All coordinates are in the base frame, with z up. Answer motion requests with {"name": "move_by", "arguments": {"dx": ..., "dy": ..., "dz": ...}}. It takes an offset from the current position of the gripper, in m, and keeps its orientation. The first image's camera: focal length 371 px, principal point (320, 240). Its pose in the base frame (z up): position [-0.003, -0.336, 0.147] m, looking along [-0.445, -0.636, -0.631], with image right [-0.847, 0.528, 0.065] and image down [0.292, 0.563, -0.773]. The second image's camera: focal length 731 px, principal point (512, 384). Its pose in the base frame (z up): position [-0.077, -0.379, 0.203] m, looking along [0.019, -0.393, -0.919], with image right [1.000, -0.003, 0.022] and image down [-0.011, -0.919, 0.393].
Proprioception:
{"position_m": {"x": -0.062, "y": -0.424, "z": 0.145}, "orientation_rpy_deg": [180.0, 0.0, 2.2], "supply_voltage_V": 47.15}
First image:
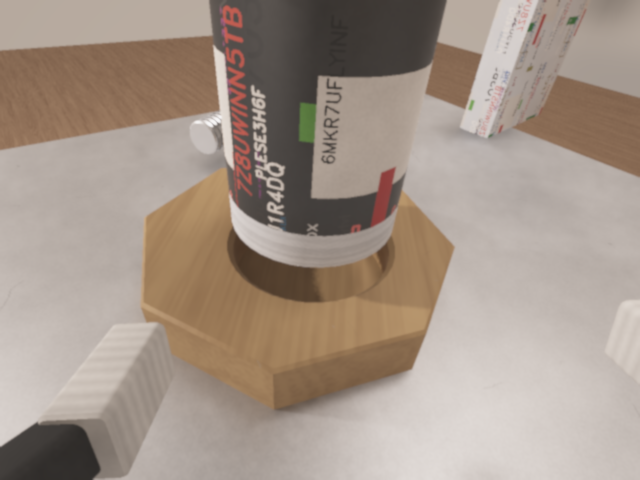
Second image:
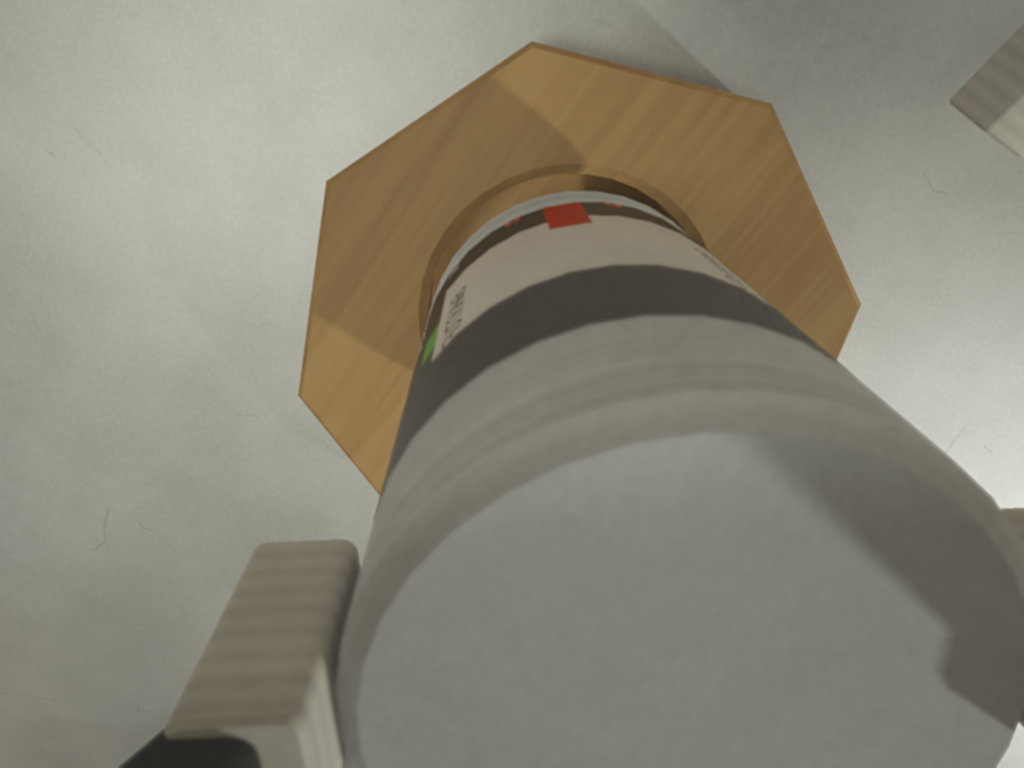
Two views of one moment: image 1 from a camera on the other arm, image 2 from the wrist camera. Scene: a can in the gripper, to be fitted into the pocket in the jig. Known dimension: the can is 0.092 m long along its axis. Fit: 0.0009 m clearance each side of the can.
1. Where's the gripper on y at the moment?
-0.424
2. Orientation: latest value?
[180.0, 0.0, 2.2]
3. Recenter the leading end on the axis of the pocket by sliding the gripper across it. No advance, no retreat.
{"name": "move_by", "arguments": {"dx": 0.000, "dy": 0.000, "dz": 0.000}}
